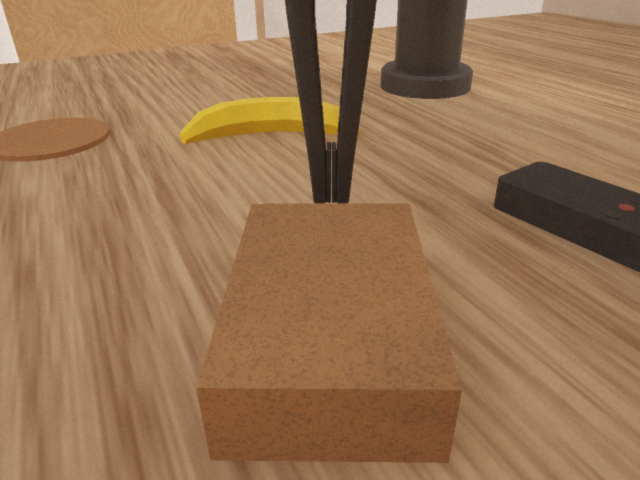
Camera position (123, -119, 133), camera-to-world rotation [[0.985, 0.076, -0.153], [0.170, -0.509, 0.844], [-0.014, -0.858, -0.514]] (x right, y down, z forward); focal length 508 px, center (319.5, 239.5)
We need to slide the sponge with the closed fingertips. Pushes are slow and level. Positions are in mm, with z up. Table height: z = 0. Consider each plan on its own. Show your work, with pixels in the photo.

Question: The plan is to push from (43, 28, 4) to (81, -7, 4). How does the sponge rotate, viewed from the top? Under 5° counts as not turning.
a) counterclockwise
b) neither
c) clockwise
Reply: Center of mass: (329, 306)
Path: (188, 315) to (256, 392)
Looking along the push, its line passes 39 mm right of the center of mass.
Pushing on the right turns it counterclockwise.
Answer: a

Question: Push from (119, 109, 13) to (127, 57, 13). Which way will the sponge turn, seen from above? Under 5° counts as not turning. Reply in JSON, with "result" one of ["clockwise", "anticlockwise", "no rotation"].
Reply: Center of mass: (329, 306)
Path: (391, 213) to (404, 274)
Looking along the push, its line passes 31 mm left of the center of mass.
Pushing on the left turns it clockwise.
Answer: {"result": "clockwise"}

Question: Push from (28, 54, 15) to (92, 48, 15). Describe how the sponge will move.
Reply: Center of mass: (329, 306)
Path: (174, 254) to (317, 274)
Looking along the push, its line passes 19 mm left of the center of mass.
Pushing on the left turns it clockwise.
Answer: It slides, and turns clockwise by about 20° (seen from above).
